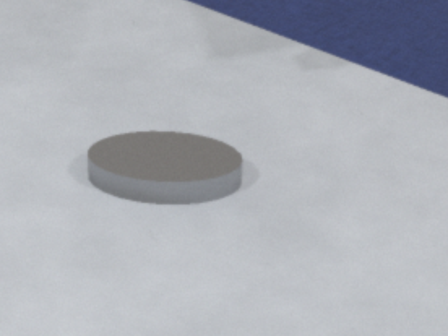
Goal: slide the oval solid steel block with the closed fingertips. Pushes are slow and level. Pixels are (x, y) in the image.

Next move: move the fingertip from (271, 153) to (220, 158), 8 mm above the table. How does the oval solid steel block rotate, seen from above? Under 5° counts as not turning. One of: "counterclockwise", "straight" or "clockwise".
straight
